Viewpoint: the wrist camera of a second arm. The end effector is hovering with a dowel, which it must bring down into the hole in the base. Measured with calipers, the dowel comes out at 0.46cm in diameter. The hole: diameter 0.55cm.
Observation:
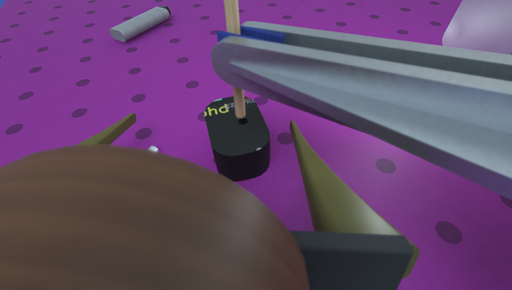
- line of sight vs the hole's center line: 48°
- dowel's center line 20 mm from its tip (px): (237, 80)

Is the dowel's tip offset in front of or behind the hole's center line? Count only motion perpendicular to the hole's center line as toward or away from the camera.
in front

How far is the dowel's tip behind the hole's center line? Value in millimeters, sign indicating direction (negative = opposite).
-17.8
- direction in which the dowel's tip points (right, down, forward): [0.02, 0.68, 0.73]
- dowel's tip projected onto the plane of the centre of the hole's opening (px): (243, 144)
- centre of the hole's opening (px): (242, 121)
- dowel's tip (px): (240, 117)
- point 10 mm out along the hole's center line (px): (241, 107)
